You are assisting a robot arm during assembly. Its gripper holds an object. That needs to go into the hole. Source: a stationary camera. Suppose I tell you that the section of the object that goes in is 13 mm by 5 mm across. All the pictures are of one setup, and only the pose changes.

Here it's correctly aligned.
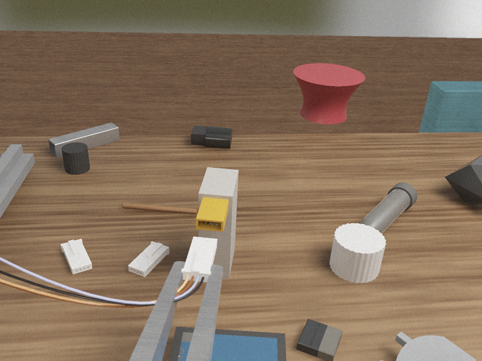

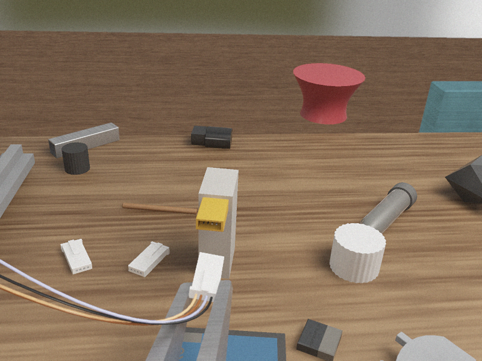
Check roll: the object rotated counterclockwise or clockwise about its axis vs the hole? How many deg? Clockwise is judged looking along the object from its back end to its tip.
Clockwise, 7°
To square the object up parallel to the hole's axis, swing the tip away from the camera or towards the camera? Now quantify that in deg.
Towards, 1°
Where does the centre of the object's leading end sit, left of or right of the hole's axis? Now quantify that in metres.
Right, 0.0054 m
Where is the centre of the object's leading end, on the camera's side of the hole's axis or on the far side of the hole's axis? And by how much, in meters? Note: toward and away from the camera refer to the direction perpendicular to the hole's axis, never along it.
Far side, 0.0017 m
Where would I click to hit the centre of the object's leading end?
(211, 257)
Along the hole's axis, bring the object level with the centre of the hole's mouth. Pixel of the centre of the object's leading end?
(218, 229)

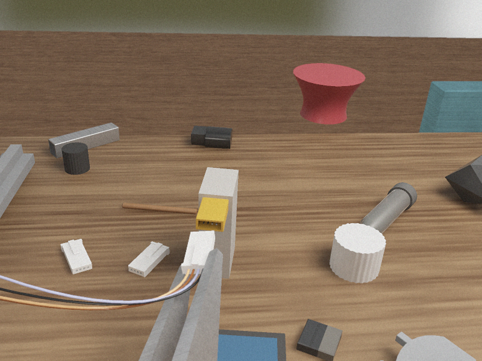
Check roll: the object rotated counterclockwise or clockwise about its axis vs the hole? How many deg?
Counterclockwise, 8°
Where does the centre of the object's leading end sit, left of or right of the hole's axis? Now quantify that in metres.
Left, 0.0021 m
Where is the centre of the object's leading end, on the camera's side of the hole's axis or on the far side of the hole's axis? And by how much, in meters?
Camera's side, 0.0005 m
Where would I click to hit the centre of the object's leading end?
(203, 234)
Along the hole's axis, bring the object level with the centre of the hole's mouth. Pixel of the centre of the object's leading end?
(206, 223)
